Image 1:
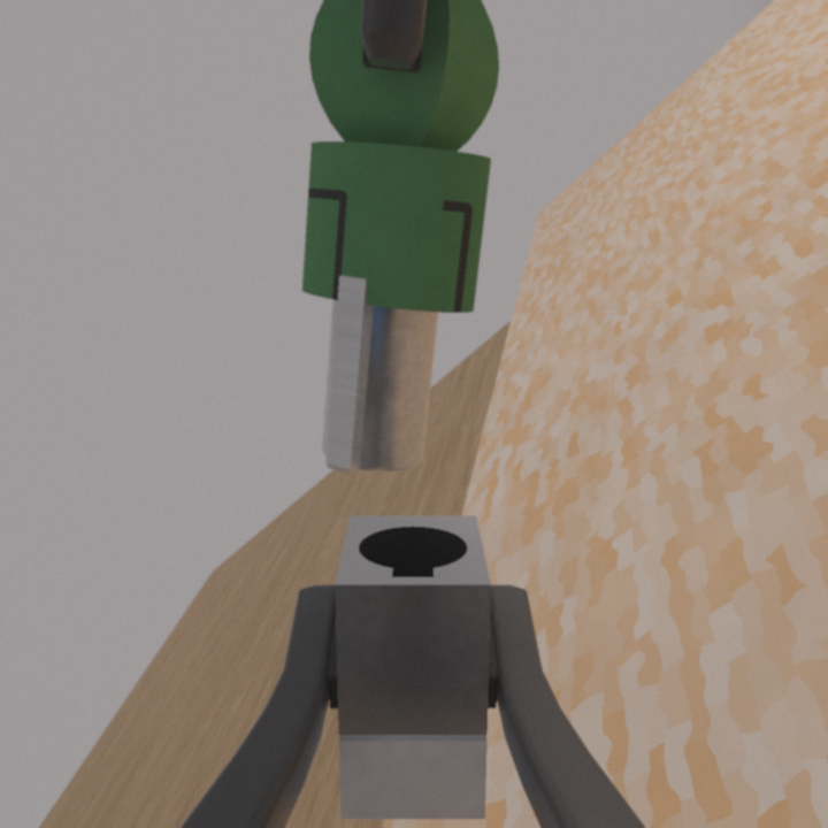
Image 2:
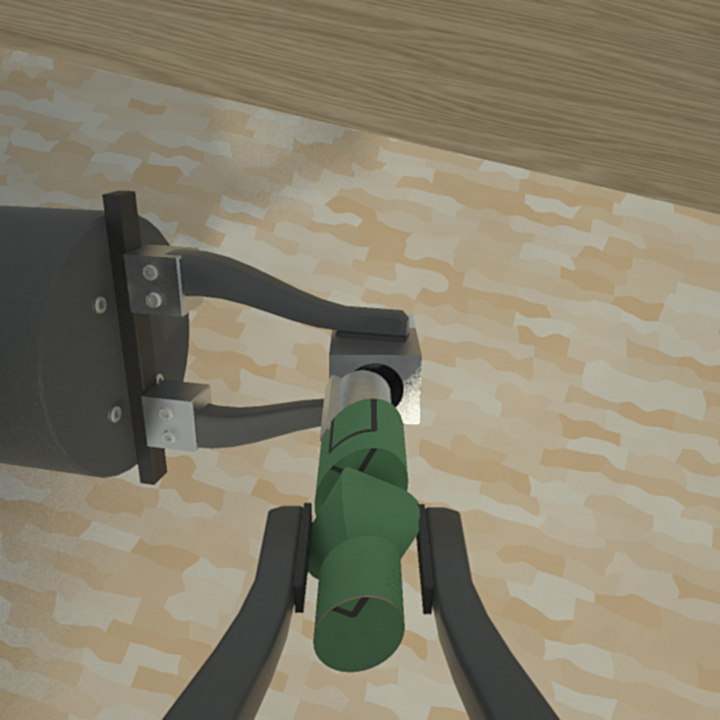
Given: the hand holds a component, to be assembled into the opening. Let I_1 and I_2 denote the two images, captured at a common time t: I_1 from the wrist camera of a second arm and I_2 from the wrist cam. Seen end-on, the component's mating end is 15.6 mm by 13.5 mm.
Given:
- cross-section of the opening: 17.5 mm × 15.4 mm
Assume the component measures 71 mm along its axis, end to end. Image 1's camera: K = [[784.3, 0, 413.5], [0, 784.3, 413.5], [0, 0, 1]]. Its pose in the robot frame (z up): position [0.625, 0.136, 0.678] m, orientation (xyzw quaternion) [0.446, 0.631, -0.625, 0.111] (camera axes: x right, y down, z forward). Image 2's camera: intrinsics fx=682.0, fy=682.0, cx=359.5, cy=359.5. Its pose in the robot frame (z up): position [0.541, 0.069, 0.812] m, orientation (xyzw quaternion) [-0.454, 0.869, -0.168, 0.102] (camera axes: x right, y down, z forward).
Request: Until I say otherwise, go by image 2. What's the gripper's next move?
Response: Tilt the component's back end 6 degrees closer to the camera, pivoting on its tip. Twist it 26 degrees counterclockwise, as seen from its back end. Move the component 3.2 mm right and 5.5 mm farther from the camera. Then slide it straight in.

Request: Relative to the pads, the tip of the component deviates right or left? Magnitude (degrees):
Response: 0 degrees
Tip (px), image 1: (372, 455)
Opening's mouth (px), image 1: (412, 546)
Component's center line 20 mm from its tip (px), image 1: (385, 304)
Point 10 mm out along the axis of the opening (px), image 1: (412, 479)
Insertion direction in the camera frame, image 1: [0.00, 0.97, 0.23]
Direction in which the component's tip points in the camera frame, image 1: [-0.10, 0.97, 0.24]
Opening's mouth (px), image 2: (374, 390)
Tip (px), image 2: (362, 394)
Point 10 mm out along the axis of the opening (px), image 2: (375, 406)
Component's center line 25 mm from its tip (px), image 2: (361, 454)
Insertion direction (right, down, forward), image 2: [0.00, -0.37, 0.93]
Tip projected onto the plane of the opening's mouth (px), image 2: (362, 371)
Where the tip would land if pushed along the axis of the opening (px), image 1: (373, 556)
